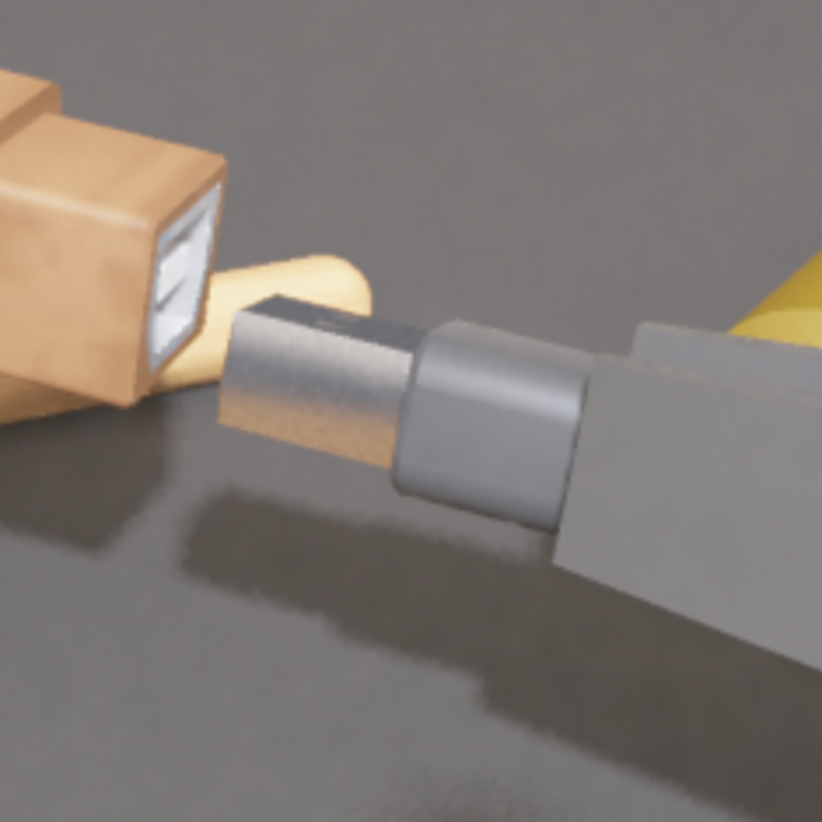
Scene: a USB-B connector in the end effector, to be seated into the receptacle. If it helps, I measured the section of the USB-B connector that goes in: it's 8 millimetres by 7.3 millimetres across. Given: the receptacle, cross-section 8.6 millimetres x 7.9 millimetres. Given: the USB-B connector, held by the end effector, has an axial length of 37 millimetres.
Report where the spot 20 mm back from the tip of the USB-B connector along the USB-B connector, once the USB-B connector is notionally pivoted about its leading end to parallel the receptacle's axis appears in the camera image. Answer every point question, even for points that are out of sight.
[543, 435]
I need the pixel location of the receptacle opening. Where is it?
[180, 280]
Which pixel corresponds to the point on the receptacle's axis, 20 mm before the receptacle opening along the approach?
[474, 355]
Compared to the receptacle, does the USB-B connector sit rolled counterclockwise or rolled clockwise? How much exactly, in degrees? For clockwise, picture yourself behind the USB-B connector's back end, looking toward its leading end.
clockwise, 13°
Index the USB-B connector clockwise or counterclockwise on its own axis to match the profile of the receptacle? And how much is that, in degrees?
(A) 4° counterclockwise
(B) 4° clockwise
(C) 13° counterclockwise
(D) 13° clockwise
C
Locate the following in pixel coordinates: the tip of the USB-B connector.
[241, 357]
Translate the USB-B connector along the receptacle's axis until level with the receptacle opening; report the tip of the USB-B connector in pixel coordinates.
[153, 334]
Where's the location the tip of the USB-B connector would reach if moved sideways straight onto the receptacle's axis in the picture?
[267, 302]
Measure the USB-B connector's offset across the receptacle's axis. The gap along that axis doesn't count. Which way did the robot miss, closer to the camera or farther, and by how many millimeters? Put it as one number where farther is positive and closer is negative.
-2.6 mm
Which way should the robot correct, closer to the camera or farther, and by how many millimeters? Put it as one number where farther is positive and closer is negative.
+2.6 mm
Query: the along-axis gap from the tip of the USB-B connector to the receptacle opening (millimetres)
6.0 mm
